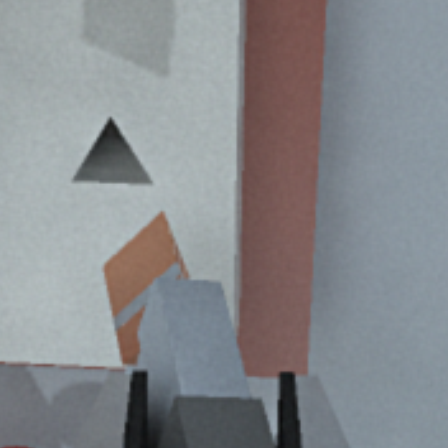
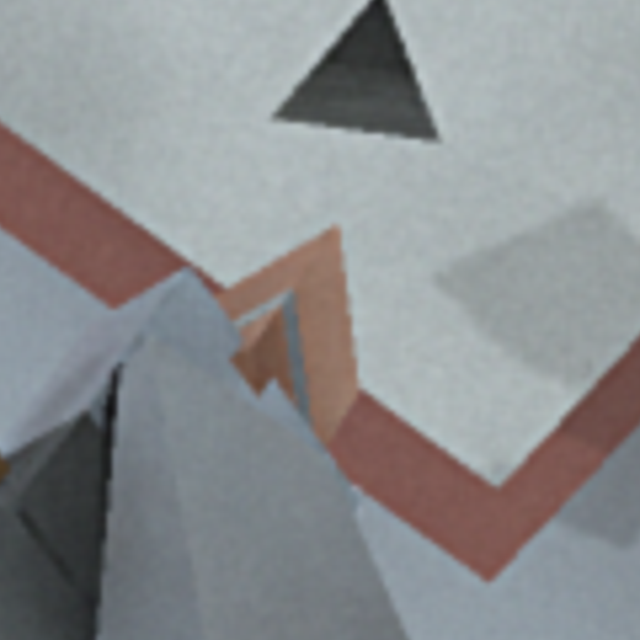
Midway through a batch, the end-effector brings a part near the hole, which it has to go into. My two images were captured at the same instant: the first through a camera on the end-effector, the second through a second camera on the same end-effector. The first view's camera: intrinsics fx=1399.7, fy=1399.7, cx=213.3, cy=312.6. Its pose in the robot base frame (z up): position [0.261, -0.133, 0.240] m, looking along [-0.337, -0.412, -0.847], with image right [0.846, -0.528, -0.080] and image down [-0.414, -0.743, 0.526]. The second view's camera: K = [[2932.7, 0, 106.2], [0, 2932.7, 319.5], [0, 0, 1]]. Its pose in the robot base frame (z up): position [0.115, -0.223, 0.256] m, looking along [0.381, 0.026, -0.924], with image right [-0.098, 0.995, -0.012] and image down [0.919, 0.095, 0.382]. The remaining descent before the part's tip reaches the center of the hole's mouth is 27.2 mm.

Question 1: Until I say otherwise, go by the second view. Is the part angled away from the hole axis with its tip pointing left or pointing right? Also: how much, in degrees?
Right, 20 degrees

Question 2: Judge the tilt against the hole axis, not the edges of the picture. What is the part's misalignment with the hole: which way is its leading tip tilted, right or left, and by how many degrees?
Right, 20 degrees

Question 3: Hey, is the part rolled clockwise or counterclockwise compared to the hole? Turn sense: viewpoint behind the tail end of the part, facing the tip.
Clockwise

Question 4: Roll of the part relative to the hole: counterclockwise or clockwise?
Clockwise

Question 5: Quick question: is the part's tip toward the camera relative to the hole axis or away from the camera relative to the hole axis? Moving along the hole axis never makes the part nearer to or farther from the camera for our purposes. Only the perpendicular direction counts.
Away

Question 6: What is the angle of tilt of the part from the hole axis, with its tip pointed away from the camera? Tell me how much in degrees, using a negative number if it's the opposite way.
-1

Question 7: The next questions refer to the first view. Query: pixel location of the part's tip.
(151, 248)

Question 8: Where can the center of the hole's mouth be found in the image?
(112, 161)

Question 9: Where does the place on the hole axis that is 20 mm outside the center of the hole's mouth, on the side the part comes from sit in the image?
(92, 220)

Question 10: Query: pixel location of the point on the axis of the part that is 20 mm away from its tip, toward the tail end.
(175, 347)

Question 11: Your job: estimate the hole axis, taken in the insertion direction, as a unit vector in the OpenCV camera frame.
[0.08, -0.53, 0.85]

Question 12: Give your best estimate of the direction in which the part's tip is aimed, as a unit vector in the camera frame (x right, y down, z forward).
[-0.19, -0.69, 0.70]

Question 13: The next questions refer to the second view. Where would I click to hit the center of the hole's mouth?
(364, 83)

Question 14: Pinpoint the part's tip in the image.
(300, 303)

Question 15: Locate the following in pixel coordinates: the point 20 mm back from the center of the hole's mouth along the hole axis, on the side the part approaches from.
(383, 170)

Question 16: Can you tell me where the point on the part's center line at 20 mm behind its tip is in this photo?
(209, 435)

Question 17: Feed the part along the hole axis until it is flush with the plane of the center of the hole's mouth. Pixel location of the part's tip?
(283, 172)

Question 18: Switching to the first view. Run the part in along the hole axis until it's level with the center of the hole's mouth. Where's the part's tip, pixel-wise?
(171, 165)
